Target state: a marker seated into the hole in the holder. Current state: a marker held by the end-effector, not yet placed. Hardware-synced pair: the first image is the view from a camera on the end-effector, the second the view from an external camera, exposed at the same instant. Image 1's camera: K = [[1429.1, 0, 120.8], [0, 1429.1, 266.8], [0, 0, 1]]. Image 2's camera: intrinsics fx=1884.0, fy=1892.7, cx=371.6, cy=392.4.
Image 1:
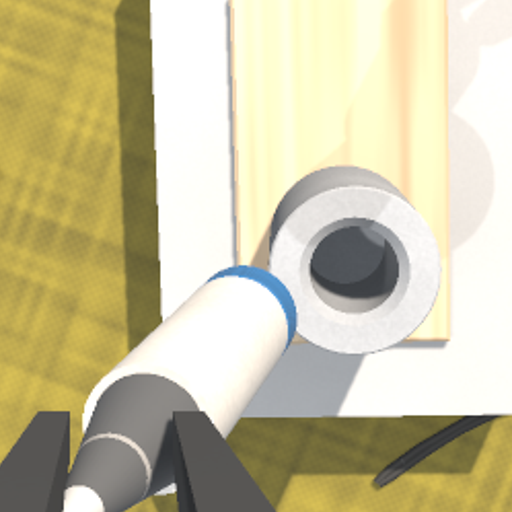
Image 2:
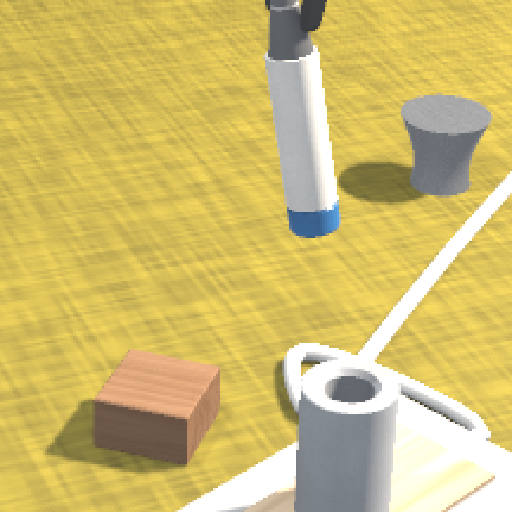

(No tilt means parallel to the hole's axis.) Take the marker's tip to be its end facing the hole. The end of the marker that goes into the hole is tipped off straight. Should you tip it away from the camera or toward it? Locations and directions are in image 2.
away

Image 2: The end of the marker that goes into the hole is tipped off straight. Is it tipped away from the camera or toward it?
toward

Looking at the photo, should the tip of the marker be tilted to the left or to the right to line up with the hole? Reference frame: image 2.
To the left.

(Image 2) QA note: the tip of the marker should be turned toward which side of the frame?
Left

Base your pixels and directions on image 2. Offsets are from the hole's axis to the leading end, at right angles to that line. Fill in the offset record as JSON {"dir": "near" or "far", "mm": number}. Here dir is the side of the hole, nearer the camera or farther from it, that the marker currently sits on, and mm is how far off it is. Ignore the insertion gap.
{"dir": "far", "mm": 12.5}

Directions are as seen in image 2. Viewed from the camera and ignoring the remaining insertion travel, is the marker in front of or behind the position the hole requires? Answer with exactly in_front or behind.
behind

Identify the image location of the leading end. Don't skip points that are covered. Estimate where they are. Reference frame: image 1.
x=246, y=314

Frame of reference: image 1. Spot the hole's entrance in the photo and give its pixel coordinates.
x=354, y=271

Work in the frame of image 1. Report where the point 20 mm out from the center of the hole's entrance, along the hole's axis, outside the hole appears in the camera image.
x=361, y=290

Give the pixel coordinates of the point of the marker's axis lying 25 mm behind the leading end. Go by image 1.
x=207, y=360

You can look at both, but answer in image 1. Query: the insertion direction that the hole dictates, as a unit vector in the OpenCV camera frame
[0.11, -0.15, 0.98]

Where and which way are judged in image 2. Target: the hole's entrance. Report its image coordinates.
x=349, y=385

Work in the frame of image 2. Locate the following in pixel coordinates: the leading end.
x=315, y=228

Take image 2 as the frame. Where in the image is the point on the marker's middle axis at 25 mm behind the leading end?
x=304, y=148

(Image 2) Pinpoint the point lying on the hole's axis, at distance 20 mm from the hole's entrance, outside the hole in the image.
x=353, y=328

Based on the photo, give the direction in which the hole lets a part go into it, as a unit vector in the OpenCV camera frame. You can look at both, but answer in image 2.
[-0.06, 0.83, 0.55]

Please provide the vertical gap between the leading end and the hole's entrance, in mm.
45.6

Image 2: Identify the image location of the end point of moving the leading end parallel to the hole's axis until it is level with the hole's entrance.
x=309, y=360

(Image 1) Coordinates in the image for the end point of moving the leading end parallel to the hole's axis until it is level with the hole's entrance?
x=252, y=267

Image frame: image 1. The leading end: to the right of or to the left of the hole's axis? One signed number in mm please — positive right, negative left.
-17.8
